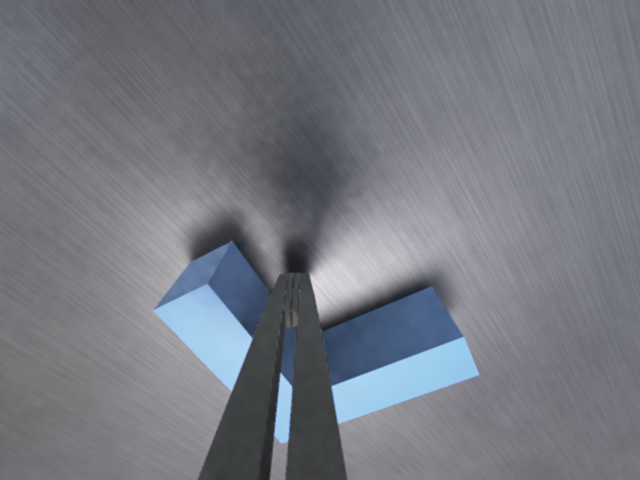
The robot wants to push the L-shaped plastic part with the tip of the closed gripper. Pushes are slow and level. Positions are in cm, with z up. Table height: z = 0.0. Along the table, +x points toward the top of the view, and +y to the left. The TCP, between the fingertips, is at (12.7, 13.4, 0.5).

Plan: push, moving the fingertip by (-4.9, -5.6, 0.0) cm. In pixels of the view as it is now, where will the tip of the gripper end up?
(411, 362)

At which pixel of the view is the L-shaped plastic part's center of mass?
(313, 349)

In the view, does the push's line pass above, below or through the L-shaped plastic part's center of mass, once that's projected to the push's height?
Above it

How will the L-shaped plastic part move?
It slides, and turns clockwise by about 35° (seen from above).
